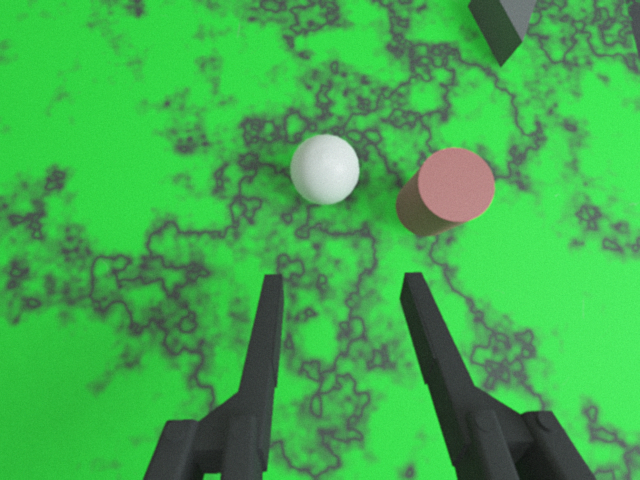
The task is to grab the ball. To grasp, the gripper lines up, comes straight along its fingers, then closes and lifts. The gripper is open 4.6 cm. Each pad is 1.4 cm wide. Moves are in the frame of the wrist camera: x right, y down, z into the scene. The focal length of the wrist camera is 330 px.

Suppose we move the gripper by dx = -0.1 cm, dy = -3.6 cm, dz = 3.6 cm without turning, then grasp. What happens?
A finger catches its edge, and pushes it aside.

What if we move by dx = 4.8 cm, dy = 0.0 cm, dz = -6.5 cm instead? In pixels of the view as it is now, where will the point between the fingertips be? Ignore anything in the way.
(613, 334)

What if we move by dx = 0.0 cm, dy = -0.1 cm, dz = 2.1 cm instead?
(338, 279)

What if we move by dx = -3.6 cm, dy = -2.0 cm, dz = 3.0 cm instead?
(263, 235)

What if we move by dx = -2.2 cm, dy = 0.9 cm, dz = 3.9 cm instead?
(294, 292)

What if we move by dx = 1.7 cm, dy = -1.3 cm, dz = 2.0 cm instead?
(377, 251)

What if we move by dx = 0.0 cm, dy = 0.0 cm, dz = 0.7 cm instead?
(341, 284)

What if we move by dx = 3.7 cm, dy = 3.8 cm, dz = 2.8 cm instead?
(415, 359)

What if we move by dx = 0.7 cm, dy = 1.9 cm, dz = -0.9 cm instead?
(364, 341)
